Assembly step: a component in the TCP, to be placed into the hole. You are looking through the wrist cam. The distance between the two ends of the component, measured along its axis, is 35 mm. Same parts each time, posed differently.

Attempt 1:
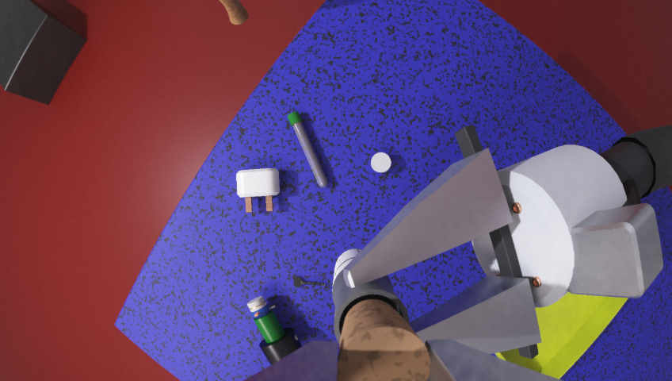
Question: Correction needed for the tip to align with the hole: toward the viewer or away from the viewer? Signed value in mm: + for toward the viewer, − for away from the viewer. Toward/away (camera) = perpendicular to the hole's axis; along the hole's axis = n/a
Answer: 0
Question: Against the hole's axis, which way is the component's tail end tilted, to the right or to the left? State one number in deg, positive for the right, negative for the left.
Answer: 0
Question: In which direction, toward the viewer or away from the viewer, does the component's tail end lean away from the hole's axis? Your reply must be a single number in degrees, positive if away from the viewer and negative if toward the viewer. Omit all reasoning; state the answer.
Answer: 0
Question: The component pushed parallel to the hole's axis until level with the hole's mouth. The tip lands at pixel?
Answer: (371, 324)

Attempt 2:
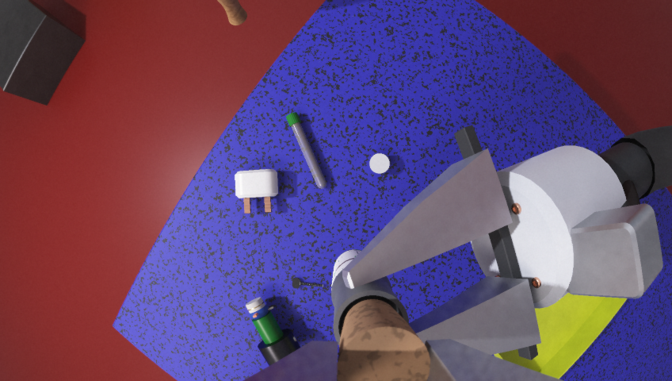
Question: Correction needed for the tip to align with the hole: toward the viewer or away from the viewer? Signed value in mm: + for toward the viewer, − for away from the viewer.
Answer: 0
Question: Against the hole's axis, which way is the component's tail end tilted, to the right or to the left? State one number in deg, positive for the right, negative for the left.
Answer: 0
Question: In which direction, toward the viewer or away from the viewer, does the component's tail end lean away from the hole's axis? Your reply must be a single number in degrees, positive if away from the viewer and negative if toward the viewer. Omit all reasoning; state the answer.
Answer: 0
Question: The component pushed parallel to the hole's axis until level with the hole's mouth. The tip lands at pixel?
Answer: (371, 325)

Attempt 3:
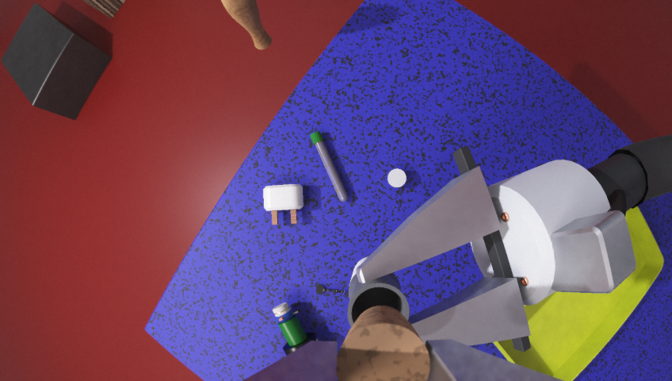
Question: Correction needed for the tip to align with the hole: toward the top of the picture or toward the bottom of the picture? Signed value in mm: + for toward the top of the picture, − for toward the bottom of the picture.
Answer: 0
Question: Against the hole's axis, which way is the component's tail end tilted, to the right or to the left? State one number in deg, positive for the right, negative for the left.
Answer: -2
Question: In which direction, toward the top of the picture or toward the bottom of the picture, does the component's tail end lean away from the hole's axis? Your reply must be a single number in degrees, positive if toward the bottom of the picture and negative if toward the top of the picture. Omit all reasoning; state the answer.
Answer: -2
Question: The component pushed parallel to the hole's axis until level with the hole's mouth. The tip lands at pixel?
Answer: (378, 313)

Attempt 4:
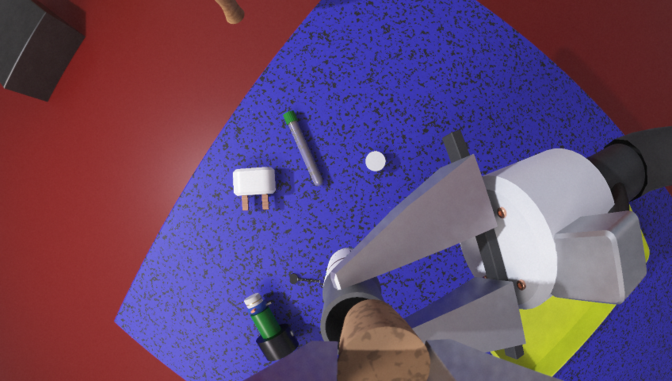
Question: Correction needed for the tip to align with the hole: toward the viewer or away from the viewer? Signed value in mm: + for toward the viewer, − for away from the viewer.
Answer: -1
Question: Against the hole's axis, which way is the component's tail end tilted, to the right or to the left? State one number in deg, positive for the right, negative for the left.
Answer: 0
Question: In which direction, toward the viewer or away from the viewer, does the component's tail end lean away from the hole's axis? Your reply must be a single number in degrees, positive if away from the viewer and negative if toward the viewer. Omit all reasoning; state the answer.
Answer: -1
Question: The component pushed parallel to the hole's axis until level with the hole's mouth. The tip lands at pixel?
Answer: (370, 320)
